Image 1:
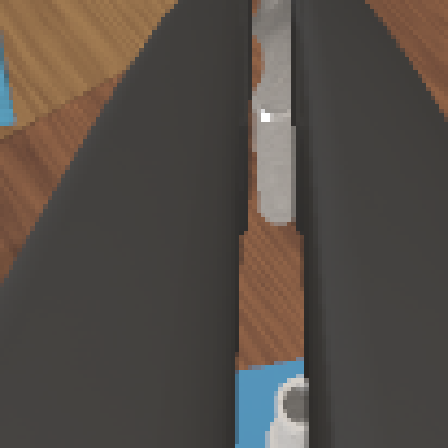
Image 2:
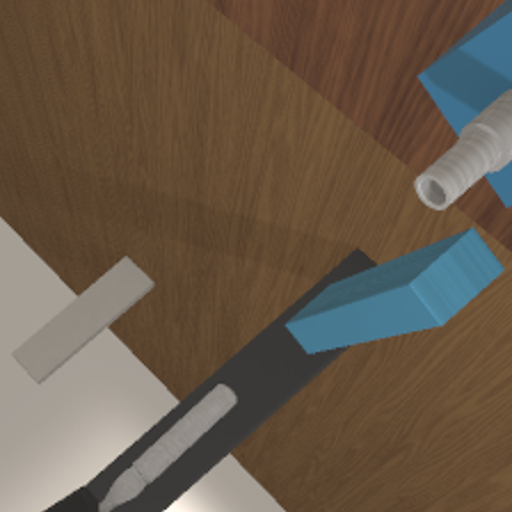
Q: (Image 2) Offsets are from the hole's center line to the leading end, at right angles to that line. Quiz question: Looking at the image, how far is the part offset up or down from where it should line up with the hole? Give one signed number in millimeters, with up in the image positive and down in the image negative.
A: -4.6 mm
